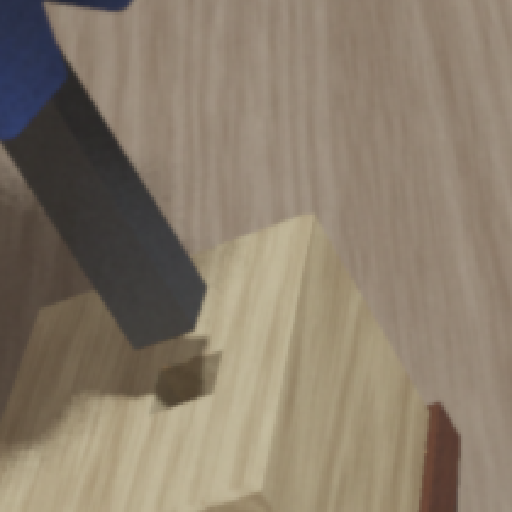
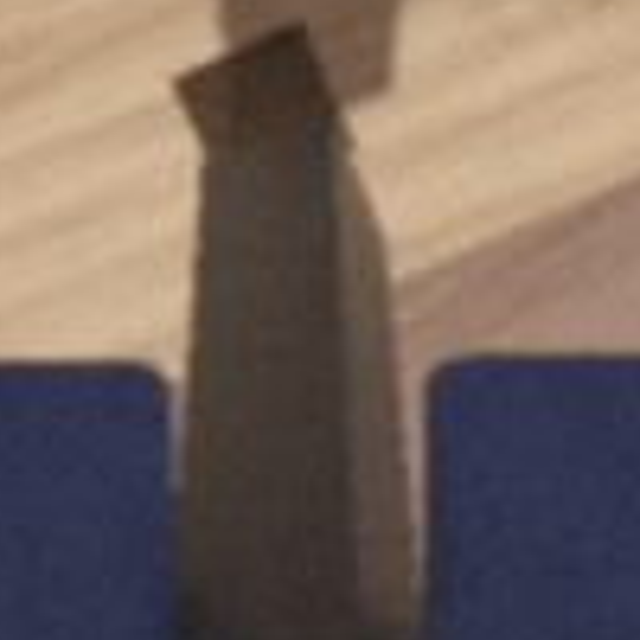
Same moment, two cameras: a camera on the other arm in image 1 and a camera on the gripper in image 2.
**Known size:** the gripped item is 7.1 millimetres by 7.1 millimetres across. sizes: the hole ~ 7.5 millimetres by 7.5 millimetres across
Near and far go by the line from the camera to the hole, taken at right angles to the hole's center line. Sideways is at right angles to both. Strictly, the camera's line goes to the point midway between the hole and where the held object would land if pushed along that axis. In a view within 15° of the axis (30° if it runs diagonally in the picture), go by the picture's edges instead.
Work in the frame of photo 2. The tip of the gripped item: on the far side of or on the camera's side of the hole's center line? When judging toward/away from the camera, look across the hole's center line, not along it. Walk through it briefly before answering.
Photo 2: leading end at (293, 197), hole at (263, 113)
Photo 1: leading end at (173, 321), hole at (185, 381)
Let g be the gap along the axis, d the offset away from photo 2's camera, and s the offset to the right in photo 2
s ≈ 1.5 mm
In photo 2 it looks 4.0 mm out along the axis: 0.36 g + 0.93 d - 0.01 s = 4.0
In photo 1 it looks 5.8 mm out along the axis: 0.87 g - 0.39 d + 0.3 s = 5.8
Solving: g = 6.9 mm, d = 1.7 mm
Final answer: Far side
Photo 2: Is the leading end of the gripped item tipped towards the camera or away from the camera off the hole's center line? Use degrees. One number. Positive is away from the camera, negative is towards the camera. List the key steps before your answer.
If it were straight, the gripped item would be seen about 22° from end-on
It's seen about 22° from end-on
Its rear end leans 22 - 22 = 0°
Final answer: 0
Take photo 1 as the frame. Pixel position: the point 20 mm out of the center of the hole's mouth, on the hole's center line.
(90, 232)
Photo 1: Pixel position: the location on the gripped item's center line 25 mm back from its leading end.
(51, 127)
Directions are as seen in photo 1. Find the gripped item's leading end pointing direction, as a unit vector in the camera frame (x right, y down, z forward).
[0.43, 0.80, 0.42]
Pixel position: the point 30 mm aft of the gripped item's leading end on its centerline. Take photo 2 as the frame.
(298, 507)
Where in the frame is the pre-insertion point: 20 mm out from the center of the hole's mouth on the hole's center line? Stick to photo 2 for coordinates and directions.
(262, 278)
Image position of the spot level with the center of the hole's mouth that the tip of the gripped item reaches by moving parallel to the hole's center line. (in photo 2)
(292, 145)
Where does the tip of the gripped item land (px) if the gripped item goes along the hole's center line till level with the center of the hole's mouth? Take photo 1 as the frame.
(204, 371)
